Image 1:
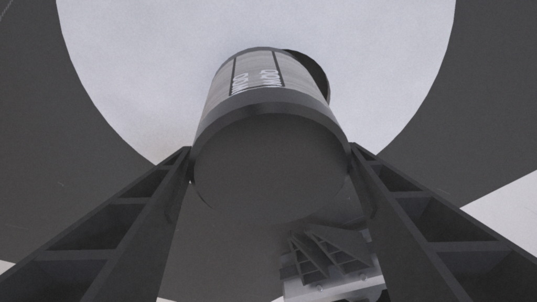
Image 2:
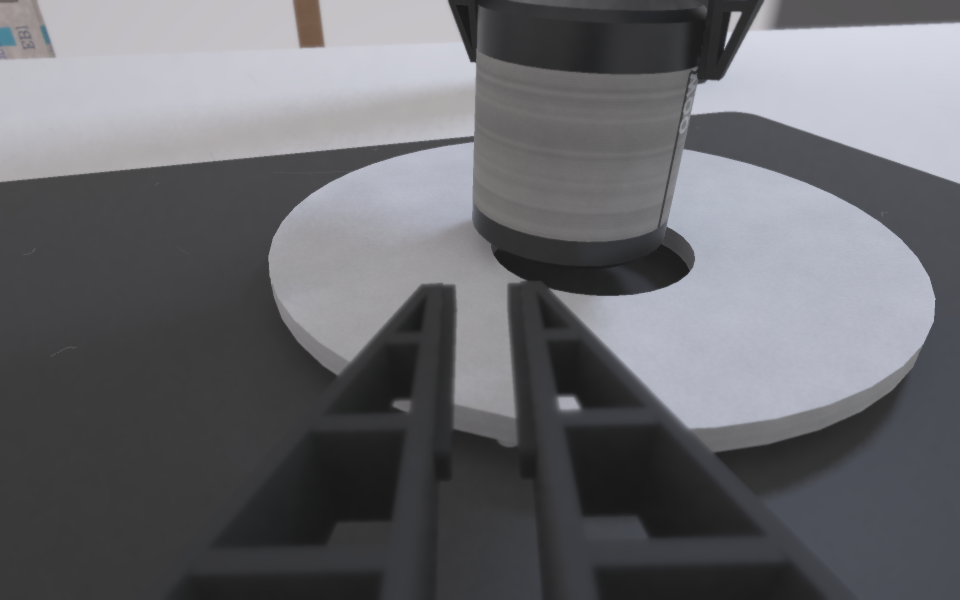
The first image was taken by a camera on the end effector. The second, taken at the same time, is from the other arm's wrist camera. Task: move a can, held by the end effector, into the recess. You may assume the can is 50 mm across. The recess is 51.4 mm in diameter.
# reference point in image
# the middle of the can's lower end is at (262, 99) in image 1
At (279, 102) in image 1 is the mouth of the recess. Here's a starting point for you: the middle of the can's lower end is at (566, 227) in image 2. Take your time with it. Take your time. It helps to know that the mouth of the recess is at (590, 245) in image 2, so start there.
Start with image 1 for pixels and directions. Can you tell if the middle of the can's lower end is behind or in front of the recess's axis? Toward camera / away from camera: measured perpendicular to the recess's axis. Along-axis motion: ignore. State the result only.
In front
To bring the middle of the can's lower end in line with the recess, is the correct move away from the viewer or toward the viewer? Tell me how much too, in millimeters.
3.4 mm away
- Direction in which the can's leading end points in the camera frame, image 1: [-0.07, -0.62, 0.79]
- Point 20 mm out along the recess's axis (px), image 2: (598, 170)
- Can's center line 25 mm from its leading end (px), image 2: (577, 133)
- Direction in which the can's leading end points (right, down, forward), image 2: [-0.03, 0.85, 0.53]
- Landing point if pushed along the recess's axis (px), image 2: (565, 234)
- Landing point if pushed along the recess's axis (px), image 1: (262, 97)
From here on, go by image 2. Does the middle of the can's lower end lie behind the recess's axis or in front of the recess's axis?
Behind
